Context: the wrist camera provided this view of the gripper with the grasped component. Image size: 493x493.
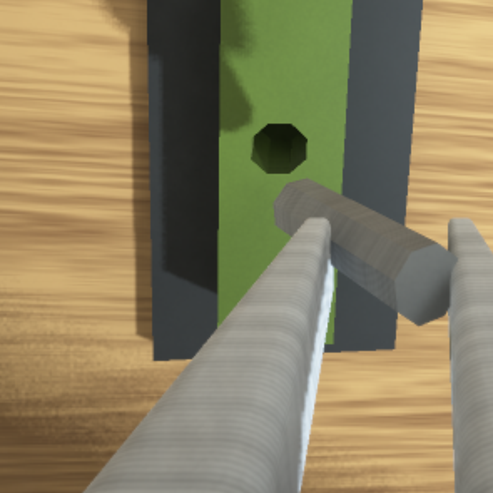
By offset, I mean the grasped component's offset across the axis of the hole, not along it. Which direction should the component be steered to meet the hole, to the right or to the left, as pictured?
It should be steered to the left.

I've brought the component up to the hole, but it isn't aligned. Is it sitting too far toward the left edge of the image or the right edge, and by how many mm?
The right edge, 4 mm

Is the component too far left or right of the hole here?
right

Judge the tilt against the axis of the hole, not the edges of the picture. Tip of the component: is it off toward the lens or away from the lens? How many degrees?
Away from the lens, 17°

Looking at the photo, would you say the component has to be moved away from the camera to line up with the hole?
No

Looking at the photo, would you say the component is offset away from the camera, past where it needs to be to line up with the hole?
Yes

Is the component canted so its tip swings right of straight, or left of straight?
Left
